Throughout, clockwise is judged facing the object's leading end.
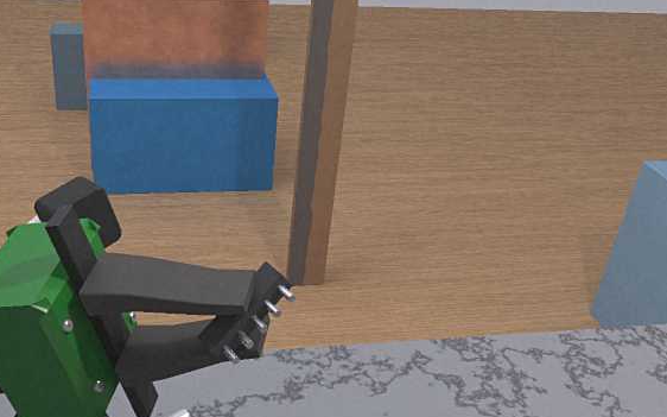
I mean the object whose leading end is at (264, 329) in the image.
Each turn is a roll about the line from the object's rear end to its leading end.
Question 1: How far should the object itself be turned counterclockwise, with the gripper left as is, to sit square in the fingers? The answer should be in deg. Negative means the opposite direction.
-24
